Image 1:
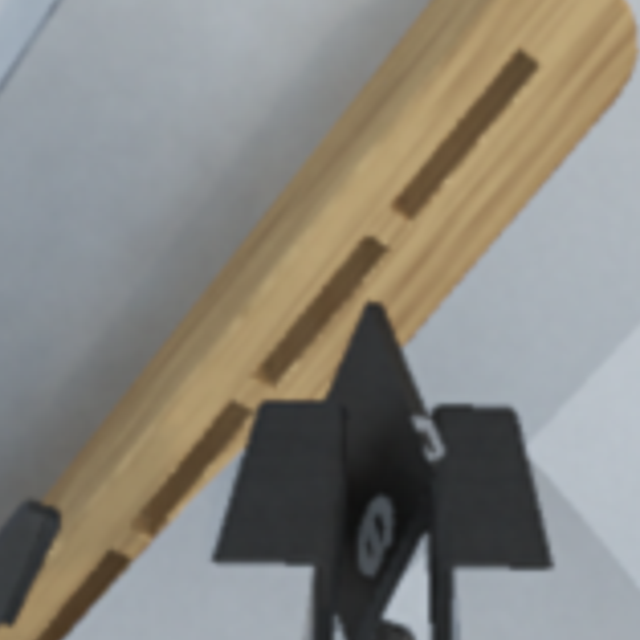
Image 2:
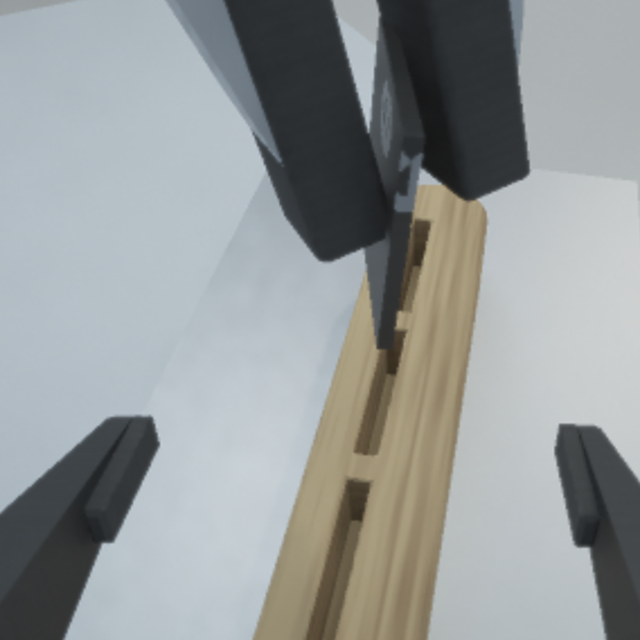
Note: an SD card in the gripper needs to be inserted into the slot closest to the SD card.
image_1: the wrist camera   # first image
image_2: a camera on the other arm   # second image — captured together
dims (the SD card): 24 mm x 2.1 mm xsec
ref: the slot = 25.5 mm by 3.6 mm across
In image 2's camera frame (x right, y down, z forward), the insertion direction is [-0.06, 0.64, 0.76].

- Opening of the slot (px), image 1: [319, 314]
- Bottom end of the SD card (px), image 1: [338, 385]
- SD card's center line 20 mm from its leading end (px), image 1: [373, 491]
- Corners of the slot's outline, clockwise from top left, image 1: [367, 234], [390, 249], [274, 389], [251, 376]
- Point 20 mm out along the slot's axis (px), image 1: [333, 396]
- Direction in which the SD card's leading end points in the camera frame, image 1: [-0.28, -0.59, 0.76]
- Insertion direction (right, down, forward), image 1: [-0.19, -0.55, 0.81]
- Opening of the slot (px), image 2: [381, 386]
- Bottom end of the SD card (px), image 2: [375, 285]
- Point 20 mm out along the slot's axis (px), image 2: [378, 298]
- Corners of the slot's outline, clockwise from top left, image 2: [385, 327], [406, 330], [377, 455], [353, 452]
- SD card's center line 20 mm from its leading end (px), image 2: [389, 164]
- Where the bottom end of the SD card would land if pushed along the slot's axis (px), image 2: [379, 377]
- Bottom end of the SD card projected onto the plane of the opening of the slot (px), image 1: [323, 301]

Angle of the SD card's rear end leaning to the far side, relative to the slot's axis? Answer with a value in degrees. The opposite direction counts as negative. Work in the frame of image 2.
-1

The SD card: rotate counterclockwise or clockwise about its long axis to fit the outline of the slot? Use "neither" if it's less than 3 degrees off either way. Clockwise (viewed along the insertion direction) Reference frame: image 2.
Clockwise

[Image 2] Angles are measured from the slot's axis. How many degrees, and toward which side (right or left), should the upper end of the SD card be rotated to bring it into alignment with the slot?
6° to the left

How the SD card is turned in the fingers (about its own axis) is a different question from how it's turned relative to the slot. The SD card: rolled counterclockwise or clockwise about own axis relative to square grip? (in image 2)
Clockwise

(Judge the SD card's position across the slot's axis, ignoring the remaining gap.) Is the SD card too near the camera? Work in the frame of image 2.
No

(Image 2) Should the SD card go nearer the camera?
Yes
